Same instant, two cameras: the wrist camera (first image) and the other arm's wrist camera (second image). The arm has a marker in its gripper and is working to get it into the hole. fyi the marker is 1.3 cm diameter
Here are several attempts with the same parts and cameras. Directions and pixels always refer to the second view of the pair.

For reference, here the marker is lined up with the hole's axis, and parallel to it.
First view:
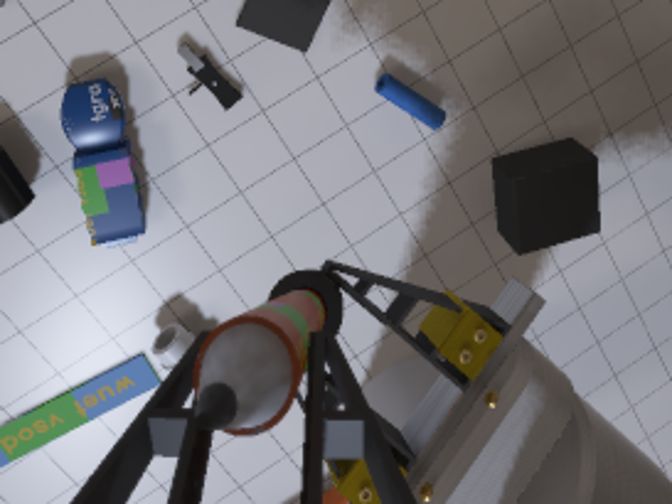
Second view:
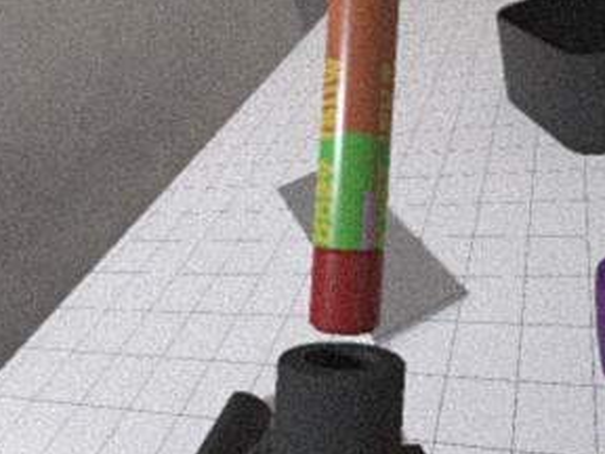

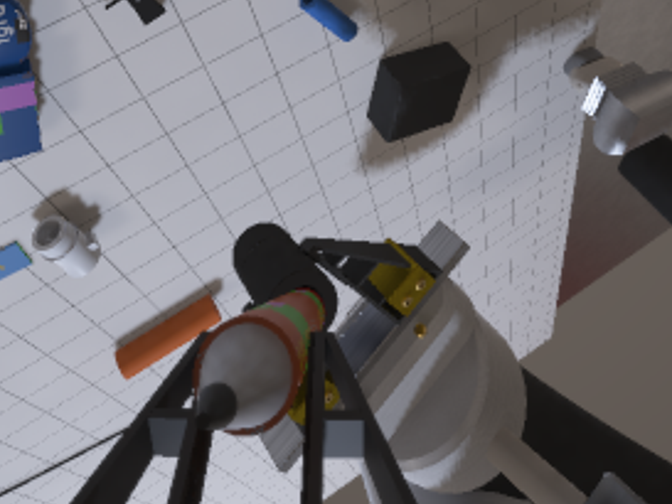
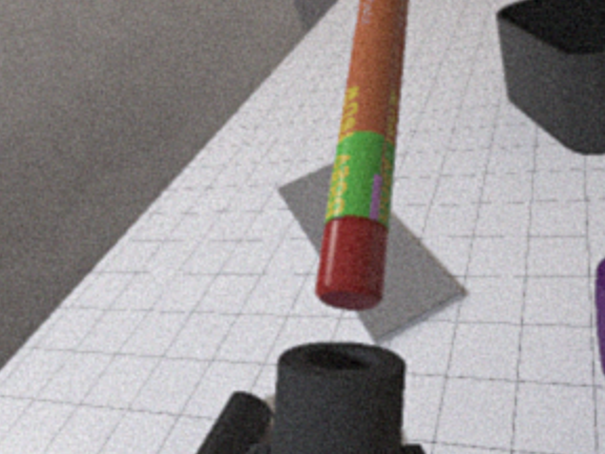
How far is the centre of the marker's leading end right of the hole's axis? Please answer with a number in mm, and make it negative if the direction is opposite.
+0.4
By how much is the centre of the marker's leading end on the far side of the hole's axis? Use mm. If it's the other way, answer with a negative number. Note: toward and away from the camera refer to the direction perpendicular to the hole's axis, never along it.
+4.2
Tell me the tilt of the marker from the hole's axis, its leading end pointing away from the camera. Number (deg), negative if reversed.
-29.7

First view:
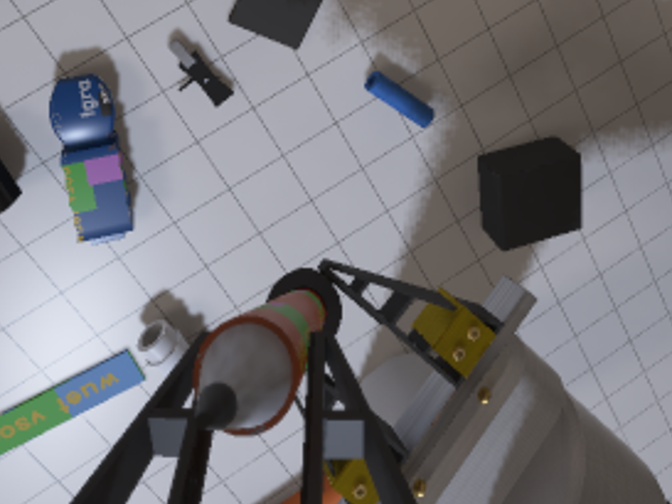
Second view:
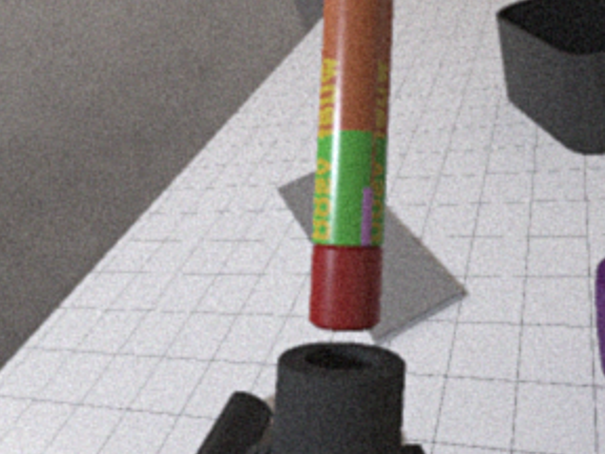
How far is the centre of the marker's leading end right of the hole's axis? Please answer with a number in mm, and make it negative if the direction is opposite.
0.0
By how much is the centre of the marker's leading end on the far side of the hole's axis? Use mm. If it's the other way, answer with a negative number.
0.0
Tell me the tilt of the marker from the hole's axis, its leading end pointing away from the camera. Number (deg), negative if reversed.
-2.3

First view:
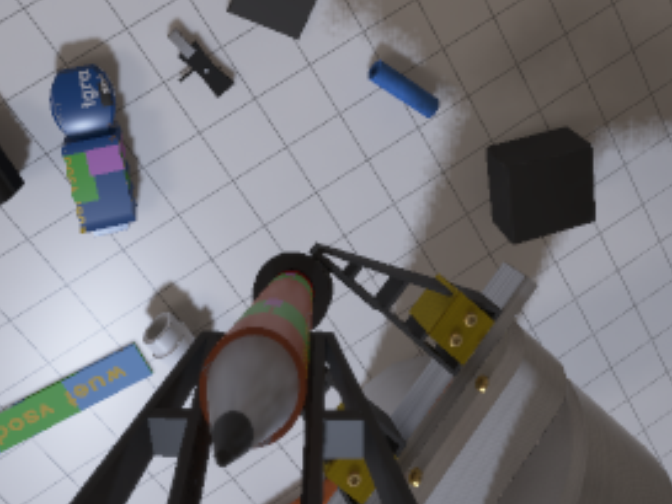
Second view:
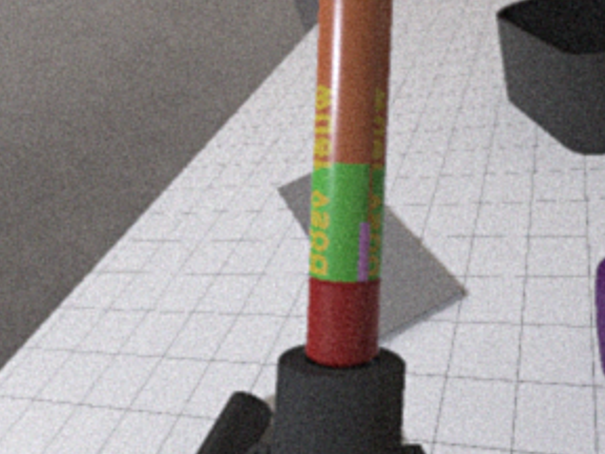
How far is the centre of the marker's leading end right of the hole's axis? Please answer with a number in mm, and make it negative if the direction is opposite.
-0.1
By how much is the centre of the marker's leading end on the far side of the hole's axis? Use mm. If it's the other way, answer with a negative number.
0.0
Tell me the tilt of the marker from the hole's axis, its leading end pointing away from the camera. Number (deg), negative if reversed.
+3.4
